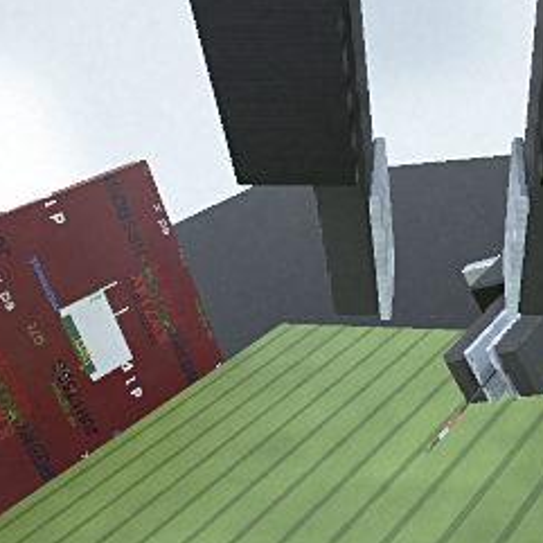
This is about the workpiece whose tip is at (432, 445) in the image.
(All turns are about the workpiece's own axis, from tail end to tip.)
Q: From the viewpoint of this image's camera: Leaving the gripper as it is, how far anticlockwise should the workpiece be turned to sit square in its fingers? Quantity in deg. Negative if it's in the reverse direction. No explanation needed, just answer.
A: -29

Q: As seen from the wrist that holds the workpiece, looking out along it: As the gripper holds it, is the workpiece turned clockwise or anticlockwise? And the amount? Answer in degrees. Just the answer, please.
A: 29° clockwise

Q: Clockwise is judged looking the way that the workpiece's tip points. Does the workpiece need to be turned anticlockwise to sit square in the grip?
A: yes

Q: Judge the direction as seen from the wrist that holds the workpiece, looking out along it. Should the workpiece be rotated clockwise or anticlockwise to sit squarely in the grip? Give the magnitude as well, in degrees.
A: 29° anticlockwise
